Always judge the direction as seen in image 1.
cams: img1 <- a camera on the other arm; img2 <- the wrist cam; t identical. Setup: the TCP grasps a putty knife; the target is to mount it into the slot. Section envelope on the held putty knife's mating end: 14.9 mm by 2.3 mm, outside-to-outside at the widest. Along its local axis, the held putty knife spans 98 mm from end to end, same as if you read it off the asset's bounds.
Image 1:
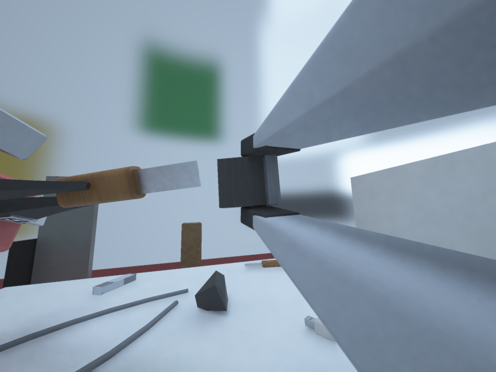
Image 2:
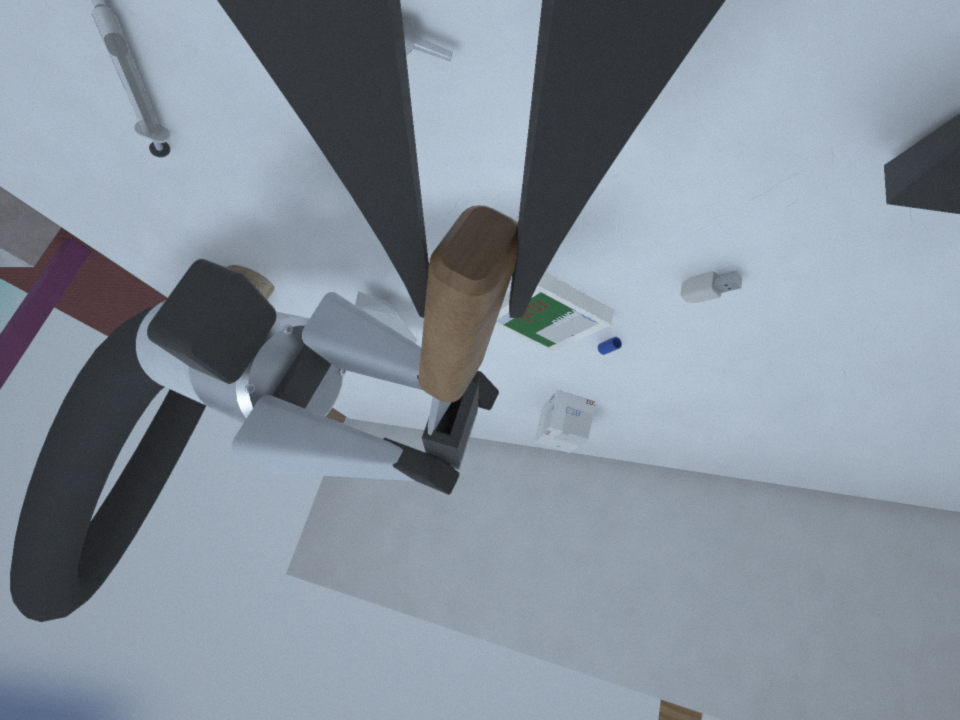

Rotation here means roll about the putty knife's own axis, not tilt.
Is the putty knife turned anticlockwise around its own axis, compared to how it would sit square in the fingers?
Yes
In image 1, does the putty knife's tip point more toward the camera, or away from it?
Toward
